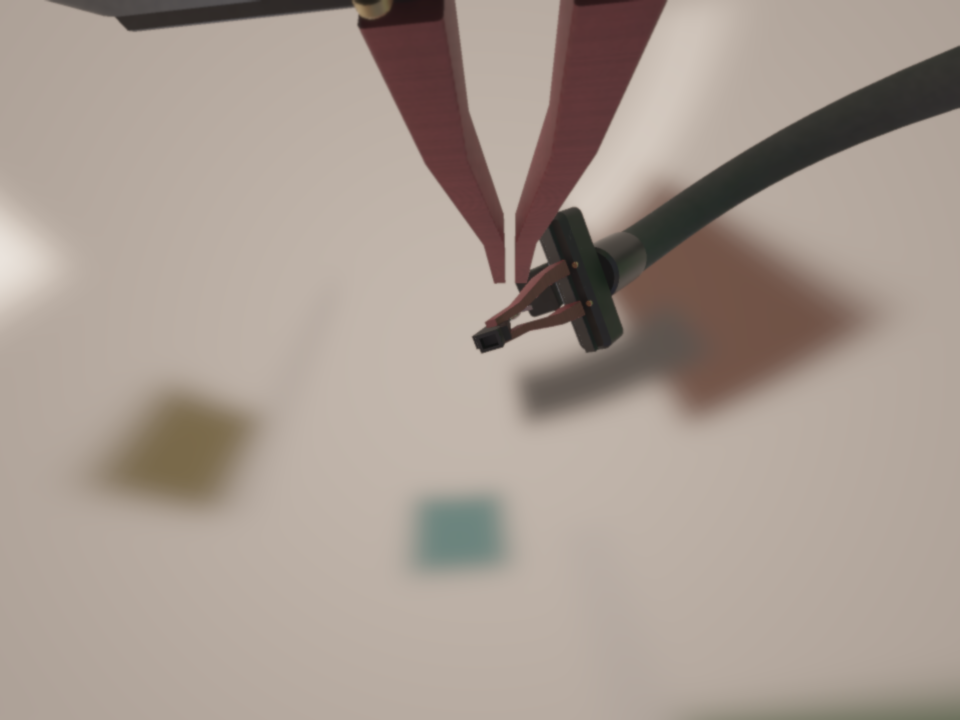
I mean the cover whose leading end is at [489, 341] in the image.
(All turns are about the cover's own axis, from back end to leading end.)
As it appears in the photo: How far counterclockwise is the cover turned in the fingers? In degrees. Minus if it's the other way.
-4
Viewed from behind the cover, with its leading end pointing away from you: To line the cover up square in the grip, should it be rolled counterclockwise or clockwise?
clockwise
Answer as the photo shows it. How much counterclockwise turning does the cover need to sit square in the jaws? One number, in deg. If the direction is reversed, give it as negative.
+4
